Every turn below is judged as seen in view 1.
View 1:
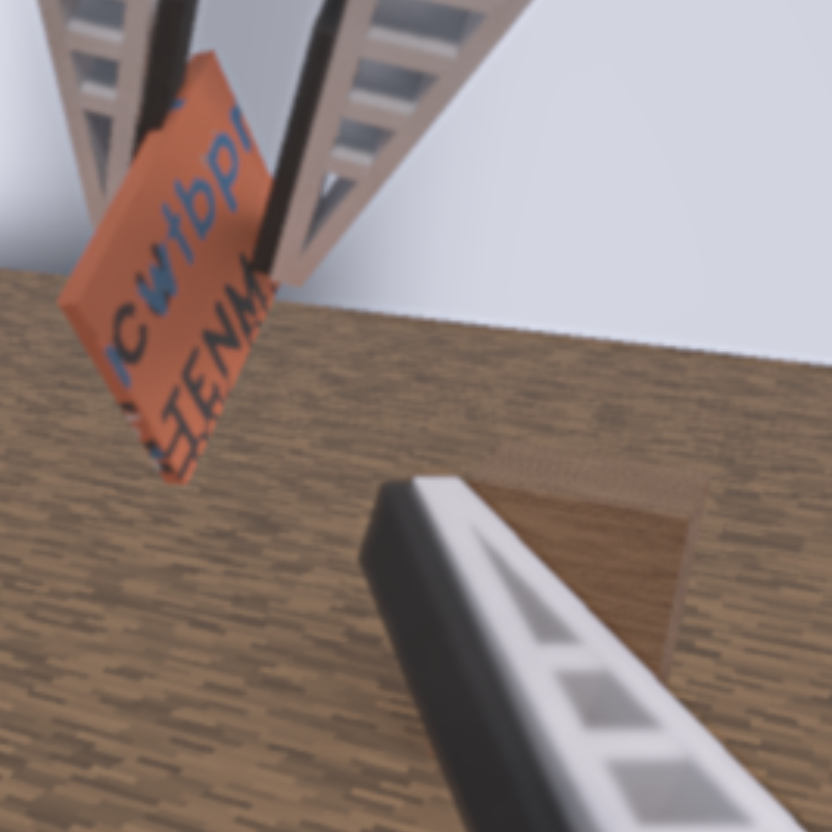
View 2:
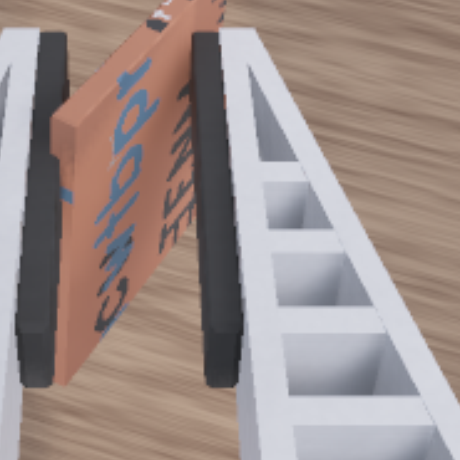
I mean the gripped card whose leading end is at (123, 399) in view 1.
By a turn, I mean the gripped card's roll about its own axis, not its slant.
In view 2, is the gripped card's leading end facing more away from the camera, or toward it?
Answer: away
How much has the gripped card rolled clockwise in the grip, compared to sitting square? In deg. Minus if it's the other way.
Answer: -31
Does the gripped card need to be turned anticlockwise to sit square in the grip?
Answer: no
